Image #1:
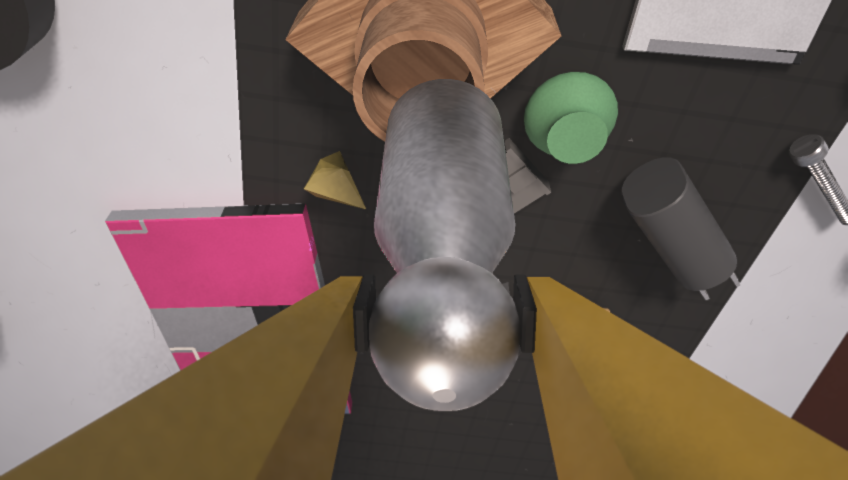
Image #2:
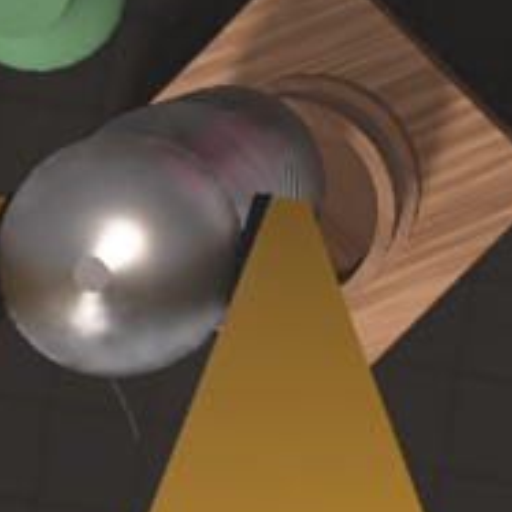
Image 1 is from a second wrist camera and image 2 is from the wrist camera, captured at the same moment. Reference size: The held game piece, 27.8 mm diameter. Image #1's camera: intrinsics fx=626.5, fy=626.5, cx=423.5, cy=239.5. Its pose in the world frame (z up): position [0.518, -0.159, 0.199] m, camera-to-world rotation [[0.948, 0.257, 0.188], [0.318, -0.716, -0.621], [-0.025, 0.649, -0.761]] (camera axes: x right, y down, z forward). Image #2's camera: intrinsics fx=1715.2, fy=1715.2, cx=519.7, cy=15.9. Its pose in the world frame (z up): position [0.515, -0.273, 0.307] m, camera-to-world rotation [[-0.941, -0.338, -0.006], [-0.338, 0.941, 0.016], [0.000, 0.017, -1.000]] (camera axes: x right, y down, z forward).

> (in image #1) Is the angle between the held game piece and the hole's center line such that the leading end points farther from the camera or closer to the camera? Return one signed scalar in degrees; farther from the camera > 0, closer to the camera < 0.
0.0

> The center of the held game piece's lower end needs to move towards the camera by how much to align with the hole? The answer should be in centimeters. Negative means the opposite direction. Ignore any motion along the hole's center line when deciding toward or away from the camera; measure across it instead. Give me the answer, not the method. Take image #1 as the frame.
0.48

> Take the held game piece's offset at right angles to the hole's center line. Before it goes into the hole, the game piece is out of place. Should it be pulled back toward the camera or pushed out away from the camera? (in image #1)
Pulled back

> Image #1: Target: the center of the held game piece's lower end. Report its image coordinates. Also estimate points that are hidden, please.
[444, 130]

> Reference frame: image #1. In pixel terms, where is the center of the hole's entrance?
[418, 94]

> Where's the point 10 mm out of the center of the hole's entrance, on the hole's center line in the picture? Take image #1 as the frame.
[417, 114]

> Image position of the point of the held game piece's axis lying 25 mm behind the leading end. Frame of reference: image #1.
[444, 191]

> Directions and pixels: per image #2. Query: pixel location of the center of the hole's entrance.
[282, 210]

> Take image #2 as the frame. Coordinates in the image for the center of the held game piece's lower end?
[227, 183]

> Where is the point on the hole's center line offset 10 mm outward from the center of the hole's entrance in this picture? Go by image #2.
[272, 220]

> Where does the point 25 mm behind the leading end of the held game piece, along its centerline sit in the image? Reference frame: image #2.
[194, 205]

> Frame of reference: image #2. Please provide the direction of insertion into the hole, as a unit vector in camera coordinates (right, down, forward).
[0.00, -0.02, 1.00]

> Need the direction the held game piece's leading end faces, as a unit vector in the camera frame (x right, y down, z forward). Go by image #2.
[0.00, -0.02, 1.00]

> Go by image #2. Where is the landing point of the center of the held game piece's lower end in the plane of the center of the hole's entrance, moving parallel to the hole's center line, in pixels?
[238, 176]

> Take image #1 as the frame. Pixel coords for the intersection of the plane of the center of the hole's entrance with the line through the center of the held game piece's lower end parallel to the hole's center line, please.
[444, 112]
